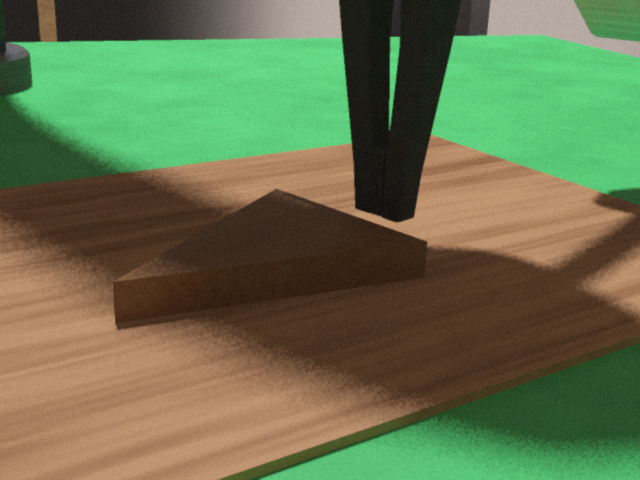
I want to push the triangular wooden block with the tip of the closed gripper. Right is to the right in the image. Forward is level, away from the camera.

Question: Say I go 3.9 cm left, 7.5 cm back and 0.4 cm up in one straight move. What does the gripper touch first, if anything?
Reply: The triangular wooden block
